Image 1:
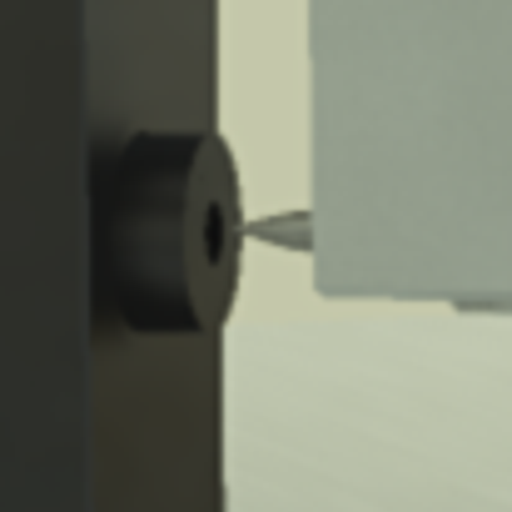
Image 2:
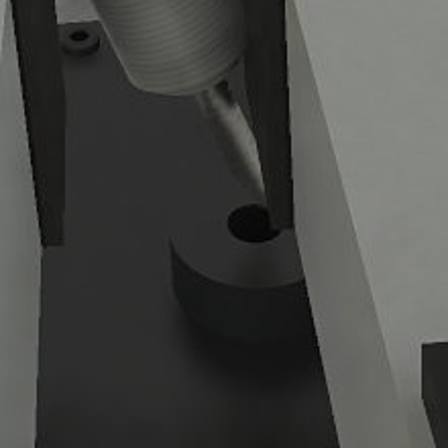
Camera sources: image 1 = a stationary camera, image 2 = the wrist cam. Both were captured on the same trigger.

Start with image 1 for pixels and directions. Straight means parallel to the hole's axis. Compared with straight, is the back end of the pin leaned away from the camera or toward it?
Away from the camera
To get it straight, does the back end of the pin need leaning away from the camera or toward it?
Toward the camera
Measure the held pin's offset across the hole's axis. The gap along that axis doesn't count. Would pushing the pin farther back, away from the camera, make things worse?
No
